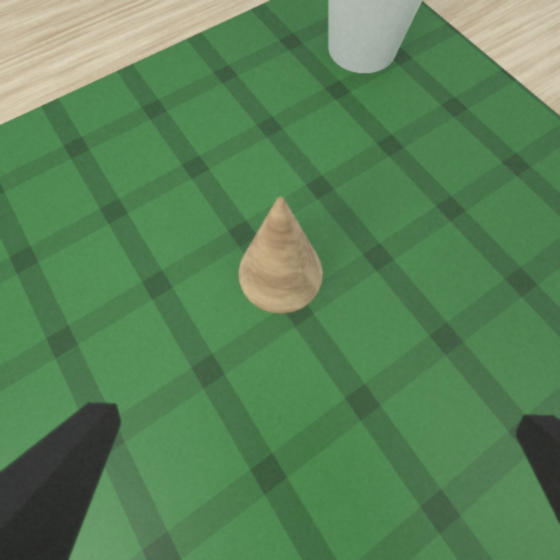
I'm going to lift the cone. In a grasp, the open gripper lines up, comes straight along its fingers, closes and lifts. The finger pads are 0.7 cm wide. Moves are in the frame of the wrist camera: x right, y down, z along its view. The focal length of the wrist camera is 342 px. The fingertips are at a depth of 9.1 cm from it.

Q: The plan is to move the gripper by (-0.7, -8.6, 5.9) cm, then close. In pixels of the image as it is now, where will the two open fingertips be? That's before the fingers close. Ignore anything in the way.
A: (166, 163) and (408, 168)

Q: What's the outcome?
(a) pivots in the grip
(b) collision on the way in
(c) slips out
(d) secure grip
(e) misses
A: d
